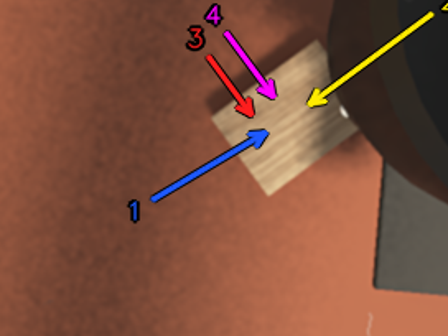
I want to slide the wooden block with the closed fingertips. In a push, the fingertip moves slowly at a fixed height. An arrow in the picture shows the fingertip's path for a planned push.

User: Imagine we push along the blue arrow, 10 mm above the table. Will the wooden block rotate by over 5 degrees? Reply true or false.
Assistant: false
